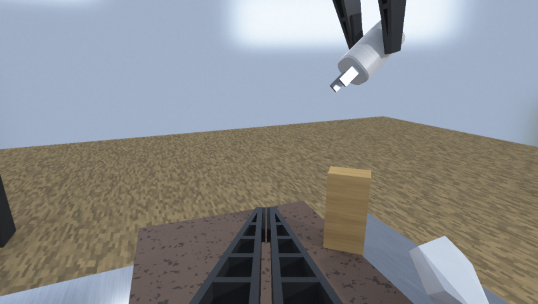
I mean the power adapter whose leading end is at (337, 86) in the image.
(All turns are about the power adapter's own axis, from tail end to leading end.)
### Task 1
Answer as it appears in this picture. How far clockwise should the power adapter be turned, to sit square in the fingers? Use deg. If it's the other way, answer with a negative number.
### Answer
20
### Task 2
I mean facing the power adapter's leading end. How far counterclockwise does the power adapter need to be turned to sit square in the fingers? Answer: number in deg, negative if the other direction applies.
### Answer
-20
